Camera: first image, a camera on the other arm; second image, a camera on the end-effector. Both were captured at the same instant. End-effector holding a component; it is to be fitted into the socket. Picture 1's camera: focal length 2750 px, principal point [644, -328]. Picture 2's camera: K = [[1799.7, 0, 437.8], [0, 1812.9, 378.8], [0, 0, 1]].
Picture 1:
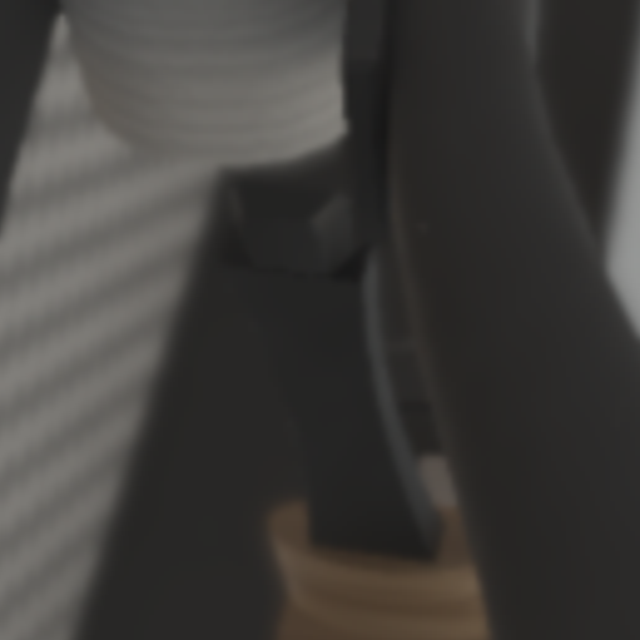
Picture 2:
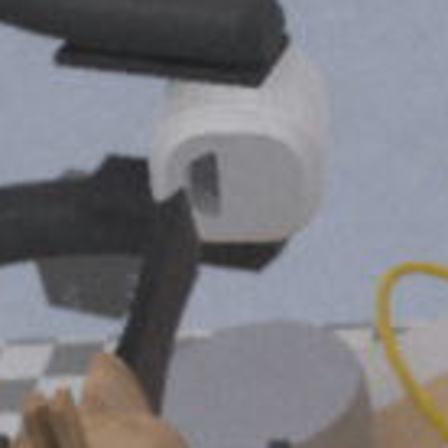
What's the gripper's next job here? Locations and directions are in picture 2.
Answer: Tilt the component's tail end 4° to the far side, pivoting on its leading end. Roll it 10° clockwise, as seen from its tail end. Shift the component 2 mm right and 1 mm to the far side. Then guide it straight in.
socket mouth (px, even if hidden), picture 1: [237, 93]
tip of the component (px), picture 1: [281, 201]
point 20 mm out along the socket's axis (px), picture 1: [275, 297]
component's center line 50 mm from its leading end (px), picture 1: [403, 626]
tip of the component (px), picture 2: [182, 214]
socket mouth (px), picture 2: [202, 186]
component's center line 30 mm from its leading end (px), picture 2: [139, 378]
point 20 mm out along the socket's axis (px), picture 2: [183, 294]
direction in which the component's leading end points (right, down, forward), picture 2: [0.00, -0.53, 0.85]
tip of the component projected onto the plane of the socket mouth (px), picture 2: [190, 172]
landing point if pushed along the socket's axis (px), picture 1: [266, 112]
